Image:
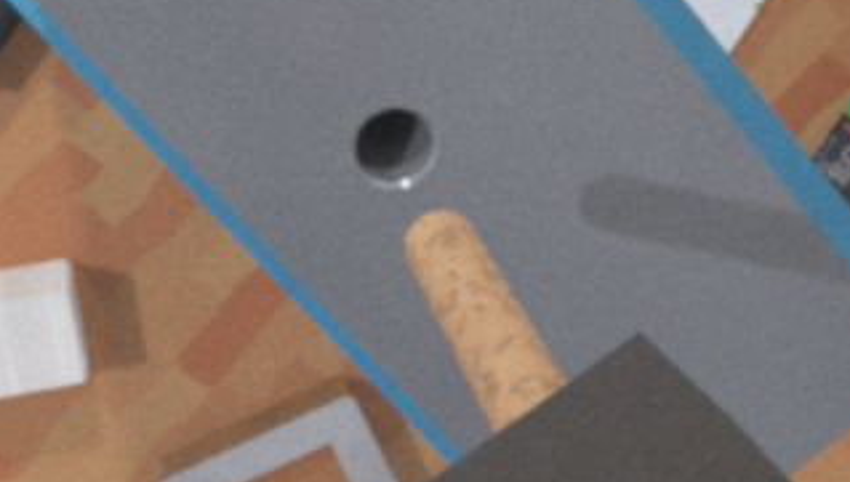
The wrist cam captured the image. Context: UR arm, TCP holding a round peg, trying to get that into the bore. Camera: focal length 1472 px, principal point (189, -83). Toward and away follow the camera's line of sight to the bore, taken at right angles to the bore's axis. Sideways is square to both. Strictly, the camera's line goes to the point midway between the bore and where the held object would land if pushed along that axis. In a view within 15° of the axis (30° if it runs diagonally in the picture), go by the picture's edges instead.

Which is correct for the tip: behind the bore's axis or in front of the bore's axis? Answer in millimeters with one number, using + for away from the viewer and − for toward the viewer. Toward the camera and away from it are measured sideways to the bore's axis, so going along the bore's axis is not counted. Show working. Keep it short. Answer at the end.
Tip at (439, 243), bore at (395, 147)
Gap along the axis ≈ 17.2 mm
Pushed straight in, it lands at (389, 153)
Its miss has a component of 1.8 px away from the viewer
Scale that way ≈ 10.5 px/mm
Offset = 1.8 / 10.5 = 0.2 mm
So: 0.2
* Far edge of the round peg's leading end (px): (455, 271)
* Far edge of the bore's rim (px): (412, 179)
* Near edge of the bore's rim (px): (377, 116)
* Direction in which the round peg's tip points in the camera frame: [-0.09, -0.25, 0.97]
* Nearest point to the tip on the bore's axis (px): (446, 237)
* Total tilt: 0 degrees
